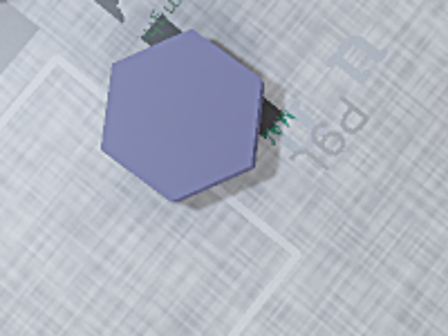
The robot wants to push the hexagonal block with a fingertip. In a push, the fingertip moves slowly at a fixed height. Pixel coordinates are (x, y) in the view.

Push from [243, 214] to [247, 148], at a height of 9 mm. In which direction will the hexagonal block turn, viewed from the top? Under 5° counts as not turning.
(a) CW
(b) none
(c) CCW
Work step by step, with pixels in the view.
In the view, it goes mostly up.
The center of mass is at [184, 116].
The push's line passes right of the center of mass.
Pushing up, right of the center of mass, turns it counterclockwise.
Answer: c
